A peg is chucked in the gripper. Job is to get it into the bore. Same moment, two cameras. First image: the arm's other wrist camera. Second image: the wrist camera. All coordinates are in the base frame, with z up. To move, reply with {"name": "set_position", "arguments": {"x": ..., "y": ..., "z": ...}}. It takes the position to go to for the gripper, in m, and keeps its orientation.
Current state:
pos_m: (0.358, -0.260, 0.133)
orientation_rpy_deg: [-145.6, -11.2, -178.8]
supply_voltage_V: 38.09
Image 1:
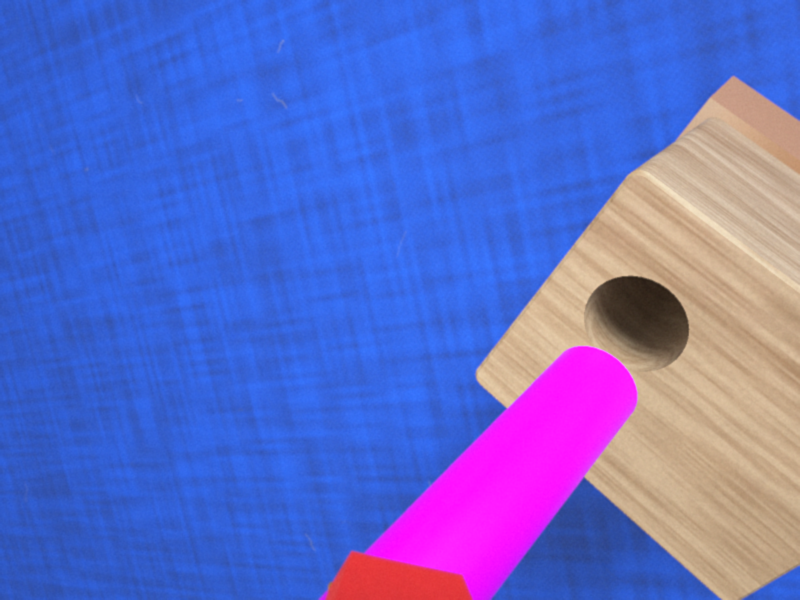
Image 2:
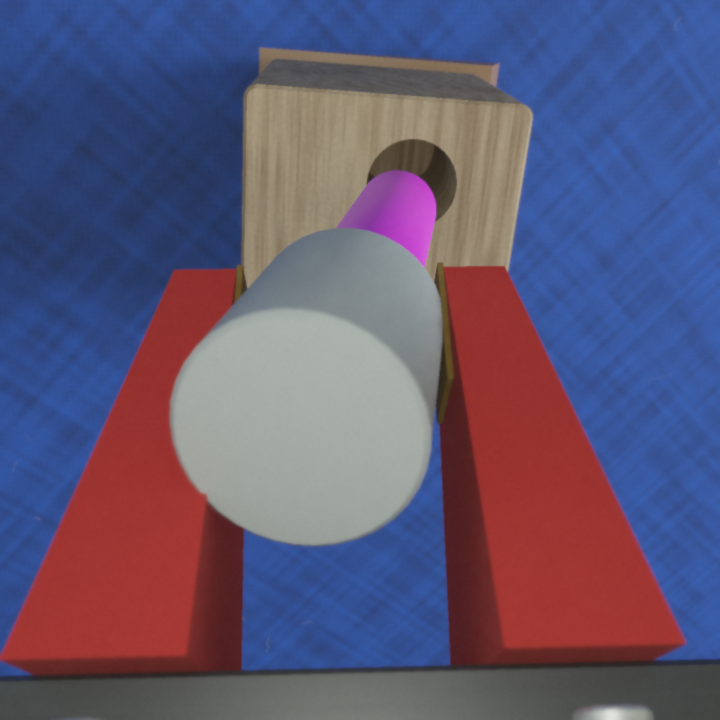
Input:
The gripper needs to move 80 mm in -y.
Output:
{"name": "set_position", "arguments": {"x": 0.358, "y": -0.340, "z": 0.133}}
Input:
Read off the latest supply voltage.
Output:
38.09 V
